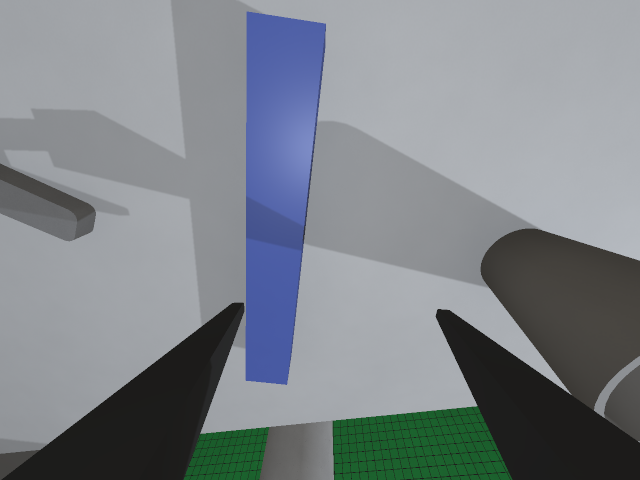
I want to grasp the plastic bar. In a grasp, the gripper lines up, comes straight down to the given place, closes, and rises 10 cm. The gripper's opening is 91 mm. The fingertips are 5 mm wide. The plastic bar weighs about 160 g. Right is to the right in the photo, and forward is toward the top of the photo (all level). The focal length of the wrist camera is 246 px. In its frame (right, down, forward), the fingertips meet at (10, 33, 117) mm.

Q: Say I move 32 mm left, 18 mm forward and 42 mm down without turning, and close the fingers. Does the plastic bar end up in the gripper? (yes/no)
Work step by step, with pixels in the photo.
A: Open fingertips: (208, 235) and (360, 240)
Their height above the table: 13 mm
Way in: clear.
The fingers overlap it by 14 mm from their tips.
Width at the pads: 31 mm
Once gripped, the pads press on it about 5° from head-on.
Weight: about 160 g
Center of mass: (277, 246), 6 mm horizontally from the middle of where it's gripped
The pads can hold that.
Answer: yes
